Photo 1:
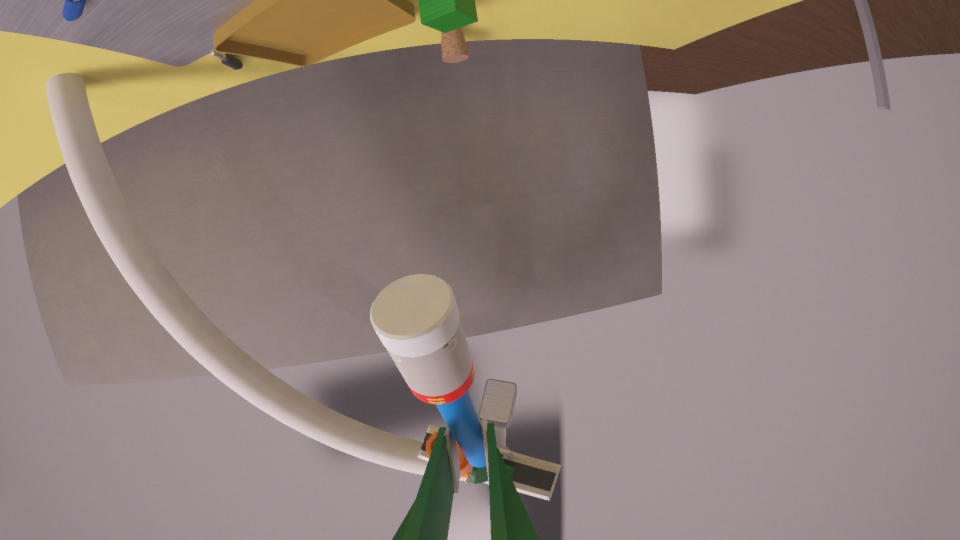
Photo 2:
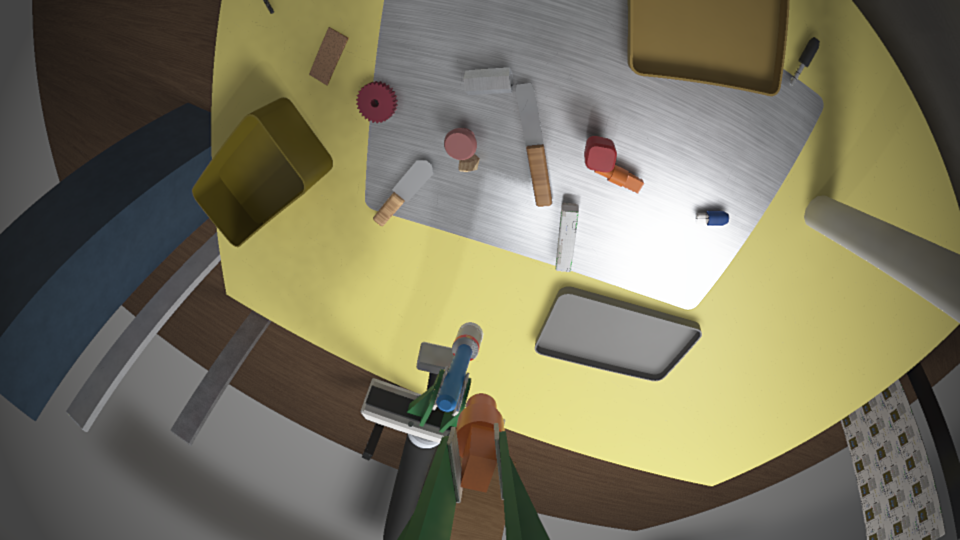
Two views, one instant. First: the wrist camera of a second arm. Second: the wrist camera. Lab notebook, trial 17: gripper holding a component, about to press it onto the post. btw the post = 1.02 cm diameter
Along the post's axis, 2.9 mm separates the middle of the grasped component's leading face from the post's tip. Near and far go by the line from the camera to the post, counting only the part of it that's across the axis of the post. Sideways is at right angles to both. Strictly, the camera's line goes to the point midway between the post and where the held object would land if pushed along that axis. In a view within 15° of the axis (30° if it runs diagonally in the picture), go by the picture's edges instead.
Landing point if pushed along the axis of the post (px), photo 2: [481, 403]

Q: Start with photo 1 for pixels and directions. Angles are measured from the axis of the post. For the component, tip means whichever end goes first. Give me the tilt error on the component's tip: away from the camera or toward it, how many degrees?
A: Toward the camera, 10°

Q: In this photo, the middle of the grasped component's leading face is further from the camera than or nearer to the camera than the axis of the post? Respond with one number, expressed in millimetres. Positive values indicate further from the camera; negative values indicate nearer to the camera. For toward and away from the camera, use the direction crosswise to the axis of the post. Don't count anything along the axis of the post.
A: 14

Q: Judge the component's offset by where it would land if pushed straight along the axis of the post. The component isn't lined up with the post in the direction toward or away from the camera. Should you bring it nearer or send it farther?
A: Nearer

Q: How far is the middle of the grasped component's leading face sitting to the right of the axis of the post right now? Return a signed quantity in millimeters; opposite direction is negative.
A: -11

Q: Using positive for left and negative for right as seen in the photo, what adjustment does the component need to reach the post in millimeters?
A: -11 mm
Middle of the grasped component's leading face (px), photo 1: [442, 446]
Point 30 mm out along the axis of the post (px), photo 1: [490, 476]
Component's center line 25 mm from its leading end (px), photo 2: [480, 431]
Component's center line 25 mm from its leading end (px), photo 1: [452, 456]
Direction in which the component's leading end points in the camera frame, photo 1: [-0.10, -0.61, -0.78]
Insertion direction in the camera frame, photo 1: [-0.15, -0.73, -0.66]
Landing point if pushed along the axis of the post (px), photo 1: [440, 444]
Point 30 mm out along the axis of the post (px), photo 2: [432, 442]
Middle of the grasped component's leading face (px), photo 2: [481, 406]
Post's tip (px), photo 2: [445, 405]
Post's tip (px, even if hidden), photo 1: [480, 457]
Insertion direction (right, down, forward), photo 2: [0.11, -0.22, 0.97]

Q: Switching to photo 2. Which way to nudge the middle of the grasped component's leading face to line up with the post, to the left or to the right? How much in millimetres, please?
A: 17 mm left

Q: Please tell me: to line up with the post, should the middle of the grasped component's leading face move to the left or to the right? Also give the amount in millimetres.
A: 17 mm left

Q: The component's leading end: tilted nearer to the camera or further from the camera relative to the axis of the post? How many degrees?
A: 10° further

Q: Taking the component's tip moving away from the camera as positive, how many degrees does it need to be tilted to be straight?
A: -10°
